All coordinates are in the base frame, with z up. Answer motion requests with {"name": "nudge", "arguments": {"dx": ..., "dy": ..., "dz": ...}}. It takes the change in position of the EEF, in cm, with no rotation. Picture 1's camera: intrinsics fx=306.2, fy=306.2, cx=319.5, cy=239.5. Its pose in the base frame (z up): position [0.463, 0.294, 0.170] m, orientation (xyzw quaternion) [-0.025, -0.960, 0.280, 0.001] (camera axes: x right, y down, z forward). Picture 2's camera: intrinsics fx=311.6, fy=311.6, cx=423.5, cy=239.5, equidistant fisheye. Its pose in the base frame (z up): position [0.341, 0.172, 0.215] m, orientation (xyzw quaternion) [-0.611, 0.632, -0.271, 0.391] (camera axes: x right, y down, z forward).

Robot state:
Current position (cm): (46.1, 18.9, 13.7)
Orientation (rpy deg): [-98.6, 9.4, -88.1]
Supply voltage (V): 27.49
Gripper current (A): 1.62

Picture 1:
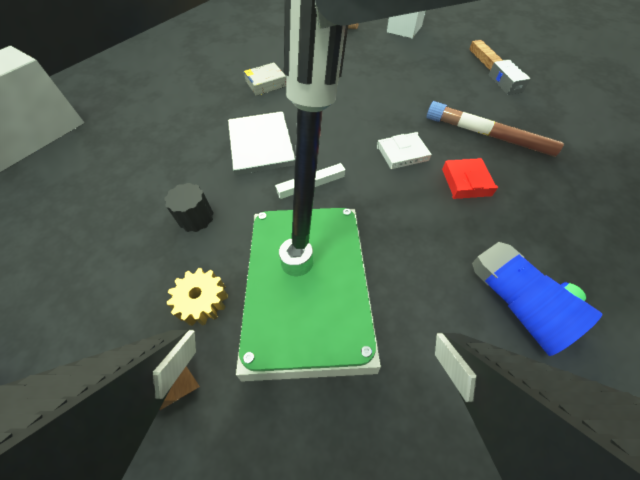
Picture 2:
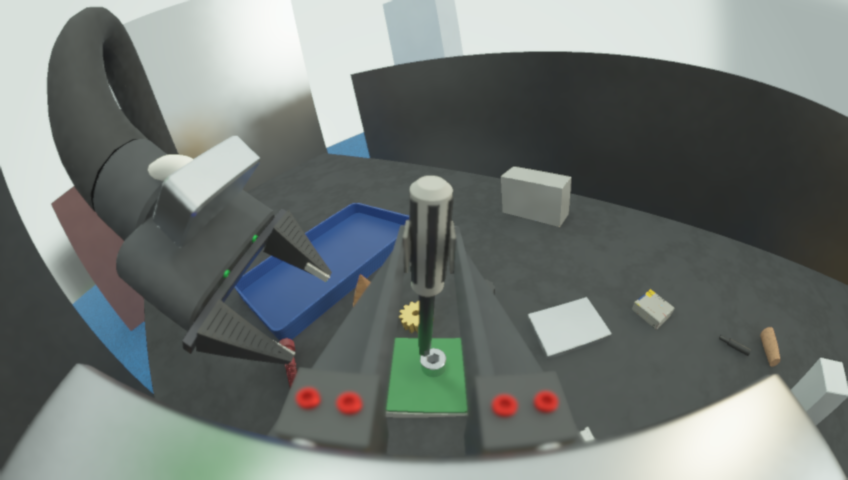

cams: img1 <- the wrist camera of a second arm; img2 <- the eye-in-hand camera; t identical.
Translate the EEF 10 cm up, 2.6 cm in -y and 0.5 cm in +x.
{"name": "nudge", "arguments": {"dx": 0.5, "dy": -2.6, "dz": 10.0}}
